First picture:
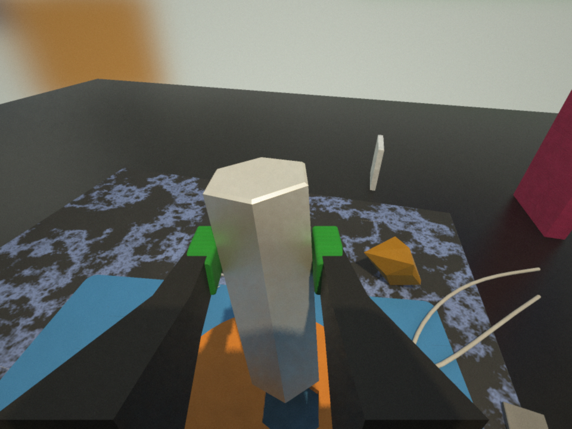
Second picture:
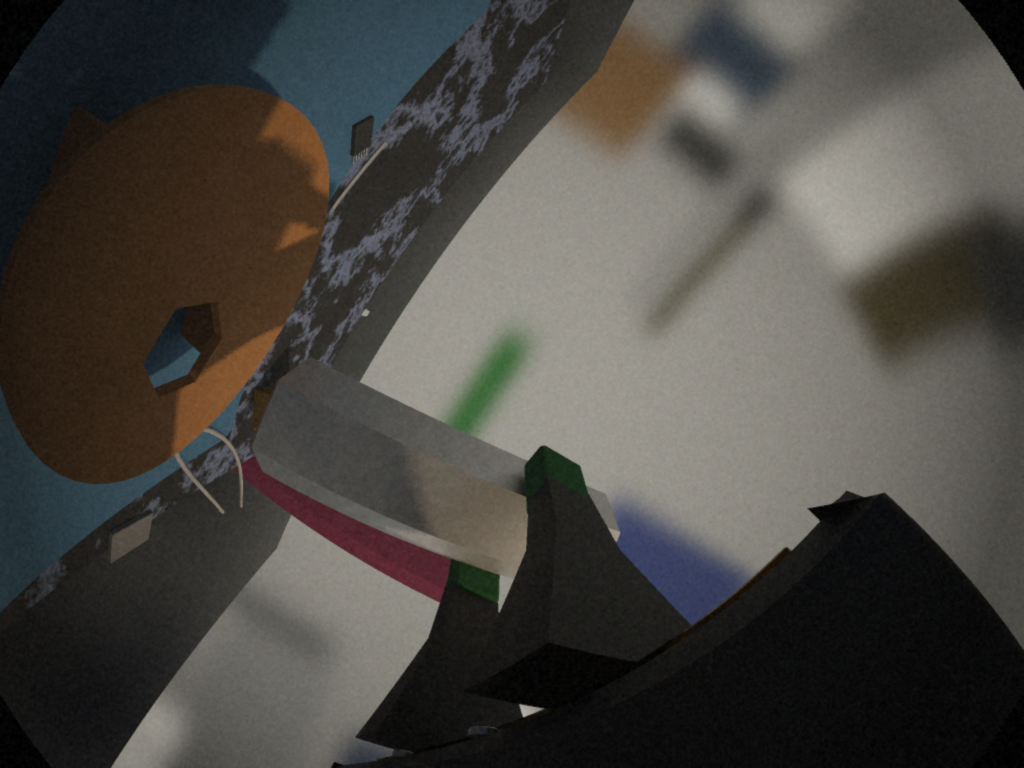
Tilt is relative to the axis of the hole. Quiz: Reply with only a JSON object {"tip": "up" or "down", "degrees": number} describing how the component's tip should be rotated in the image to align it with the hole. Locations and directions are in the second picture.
{"tip": "up", "degrees": 8.1}
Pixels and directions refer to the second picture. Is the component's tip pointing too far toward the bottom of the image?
Yes
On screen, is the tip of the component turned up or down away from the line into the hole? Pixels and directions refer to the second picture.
down
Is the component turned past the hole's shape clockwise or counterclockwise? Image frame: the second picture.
counterclockwise
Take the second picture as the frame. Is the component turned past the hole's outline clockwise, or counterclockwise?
counterclockwise
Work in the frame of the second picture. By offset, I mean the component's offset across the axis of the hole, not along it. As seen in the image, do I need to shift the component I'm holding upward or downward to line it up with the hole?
downward
